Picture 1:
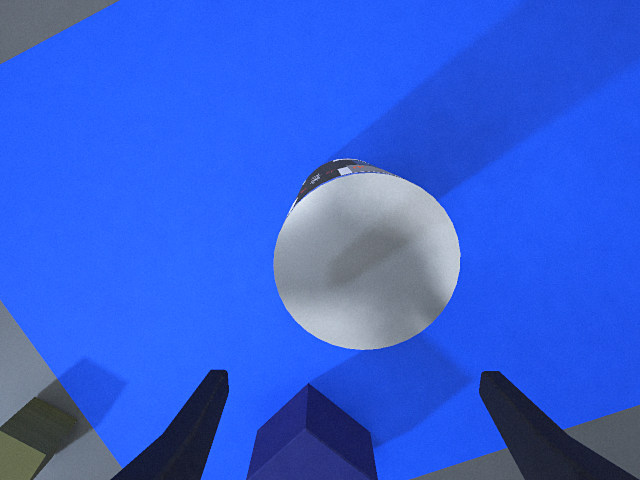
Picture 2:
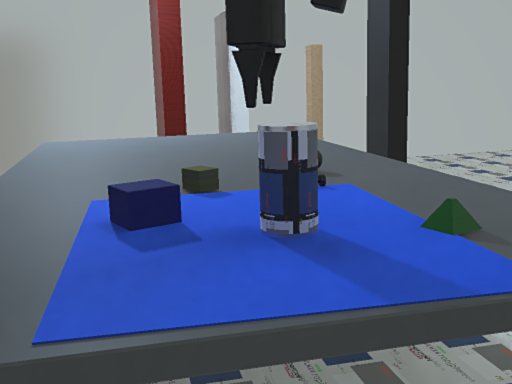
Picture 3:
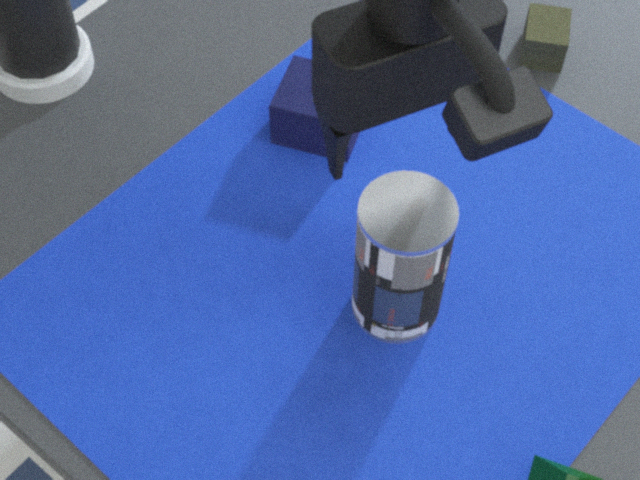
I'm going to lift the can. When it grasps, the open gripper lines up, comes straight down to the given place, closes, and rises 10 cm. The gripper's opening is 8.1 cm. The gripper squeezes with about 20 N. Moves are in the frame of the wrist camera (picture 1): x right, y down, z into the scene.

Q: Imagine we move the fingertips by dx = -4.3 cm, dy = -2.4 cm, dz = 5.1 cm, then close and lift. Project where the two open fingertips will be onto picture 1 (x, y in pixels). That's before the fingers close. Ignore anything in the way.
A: (164, 286) and (337, 286)

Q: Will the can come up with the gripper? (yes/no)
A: no

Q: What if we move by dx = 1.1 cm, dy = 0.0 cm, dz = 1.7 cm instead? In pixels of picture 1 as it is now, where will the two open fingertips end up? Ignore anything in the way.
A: (270, 362) and (488, 363)

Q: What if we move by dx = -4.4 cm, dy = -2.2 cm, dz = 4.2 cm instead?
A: (154, 293) and (337, 294)

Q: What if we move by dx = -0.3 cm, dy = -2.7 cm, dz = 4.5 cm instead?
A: (247, 282) and (428, 282)

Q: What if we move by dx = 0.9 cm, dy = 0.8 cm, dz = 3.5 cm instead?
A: (271, 367) and (464, 368)

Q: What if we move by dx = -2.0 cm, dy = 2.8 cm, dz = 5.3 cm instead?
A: (214, 395) and (386, 396)

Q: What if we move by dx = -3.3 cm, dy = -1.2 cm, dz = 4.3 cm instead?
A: (178, 315) and (361, 316)

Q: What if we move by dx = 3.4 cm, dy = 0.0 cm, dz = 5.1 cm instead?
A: (329, 337) and (503, 338)
